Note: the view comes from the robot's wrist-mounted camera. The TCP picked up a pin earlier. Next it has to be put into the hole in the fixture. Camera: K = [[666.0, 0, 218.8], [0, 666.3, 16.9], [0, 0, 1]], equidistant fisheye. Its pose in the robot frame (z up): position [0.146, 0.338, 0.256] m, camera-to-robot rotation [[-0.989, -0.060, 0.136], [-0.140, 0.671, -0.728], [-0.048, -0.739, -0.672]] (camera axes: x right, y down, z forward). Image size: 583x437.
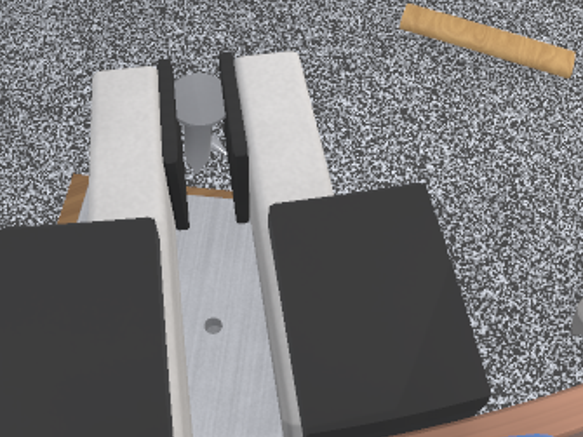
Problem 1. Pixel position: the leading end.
(196, 172)
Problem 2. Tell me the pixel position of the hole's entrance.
(213, 325)
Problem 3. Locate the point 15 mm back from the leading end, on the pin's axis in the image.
(198, 134)
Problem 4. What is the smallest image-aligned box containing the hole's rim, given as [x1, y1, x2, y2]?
[204, 317, 222, 334]
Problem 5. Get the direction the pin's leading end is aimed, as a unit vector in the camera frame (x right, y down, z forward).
[-0.04, 0.66, 0.75]
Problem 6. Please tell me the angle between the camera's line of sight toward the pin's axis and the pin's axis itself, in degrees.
28
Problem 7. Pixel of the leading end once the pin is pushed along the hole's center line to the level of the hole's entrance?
(215, 312)
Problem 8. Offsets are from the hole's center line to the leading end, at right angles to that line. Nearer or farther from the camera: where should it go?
nearer
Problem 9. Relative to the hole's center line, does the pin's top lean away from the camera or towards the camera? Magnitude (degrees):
7° towards
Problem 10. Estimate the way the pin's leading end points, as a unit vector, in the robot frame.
[0.11, -0.10, -0.99]
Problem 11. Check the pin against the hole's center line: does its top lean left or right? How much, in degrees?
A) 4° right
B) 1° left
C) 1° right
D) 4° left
A
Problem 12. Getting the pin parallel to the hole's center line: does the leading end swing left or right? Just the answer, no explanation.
right
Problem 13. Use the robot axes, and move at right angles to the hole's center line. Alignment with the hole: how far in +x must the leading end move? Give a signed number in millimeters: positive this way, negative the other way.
0.1
